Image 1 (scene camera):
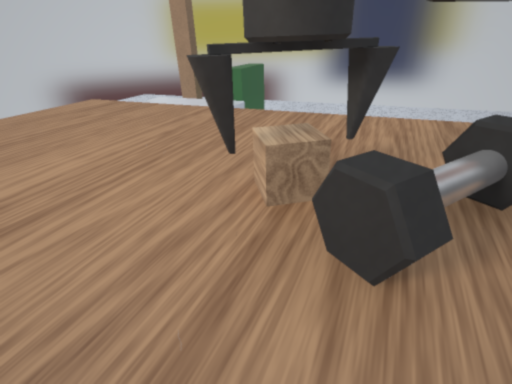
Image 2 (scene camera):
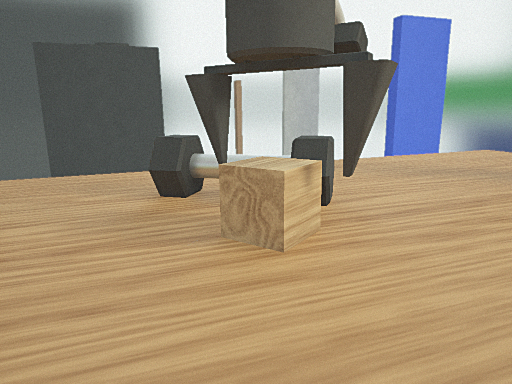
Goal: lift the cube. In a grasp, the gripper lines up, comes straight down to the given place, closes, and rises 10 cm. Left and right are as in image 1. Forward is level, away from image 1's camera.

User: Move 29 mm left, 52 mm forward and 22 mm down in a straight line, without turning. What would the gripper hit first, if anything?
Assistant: Nothing
